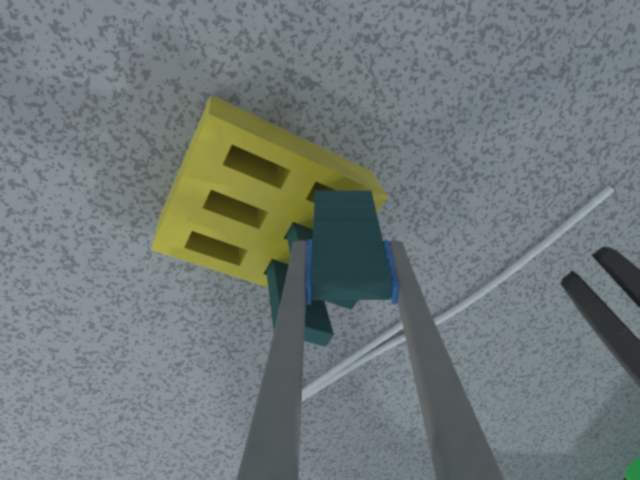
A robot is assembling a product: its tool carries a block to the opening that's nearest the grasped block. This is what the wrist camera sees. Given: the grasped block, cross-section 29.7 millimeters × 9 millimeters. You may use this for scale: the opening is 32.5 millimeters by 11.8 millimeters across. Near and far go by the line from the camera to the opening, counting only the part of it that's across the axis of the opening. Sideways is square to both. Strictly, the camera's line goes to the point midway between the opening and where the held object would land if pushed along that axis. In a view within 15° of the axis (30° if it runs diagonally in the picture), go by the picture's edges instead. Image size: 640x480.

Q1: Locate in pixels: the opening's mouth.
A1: (336, 201)
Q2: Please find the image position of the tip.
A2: (343, 198)
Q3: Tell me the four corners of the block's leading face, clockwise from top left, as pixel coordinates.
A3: (314, 190), (371, 190), (370, 205), (315, 205)
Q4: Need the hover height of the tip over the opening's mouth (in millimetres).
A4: 5.0 mm
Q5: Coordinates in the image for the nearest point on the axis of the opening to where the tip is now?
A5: (338, 205)
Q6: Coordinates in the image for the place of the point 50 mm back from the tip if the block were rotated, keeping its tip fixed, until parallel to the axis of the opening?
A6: (367, 249)
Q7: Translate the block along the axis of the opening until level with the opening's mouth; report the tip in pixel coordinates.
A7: (341, 193)
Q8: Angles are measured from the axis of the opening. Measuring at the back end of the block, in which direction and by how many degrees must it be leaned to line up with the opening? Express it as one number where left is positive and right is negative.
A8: -8°
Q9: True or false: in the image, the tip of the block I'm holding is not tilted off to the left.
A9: True
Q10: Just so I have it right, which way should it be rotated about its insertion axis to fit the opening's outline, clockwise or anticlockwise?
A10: Clockwise
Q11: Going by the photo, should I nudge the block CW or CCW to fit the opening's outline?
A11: Nudge it 29° CW.
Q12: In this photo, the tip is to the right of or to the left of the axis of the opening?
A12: Right
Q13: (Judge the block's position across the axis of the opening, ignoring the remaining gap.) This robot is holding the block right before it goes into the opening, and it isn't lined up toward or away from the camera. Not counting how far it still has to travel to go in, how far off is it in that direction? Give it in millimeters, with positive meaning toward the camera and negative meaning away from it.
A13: +3.1 mm
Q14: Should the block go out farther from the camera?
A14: Yes
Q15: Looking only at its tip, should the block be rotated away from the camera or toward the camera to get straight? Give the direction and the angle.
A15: Toward the camera, 7°
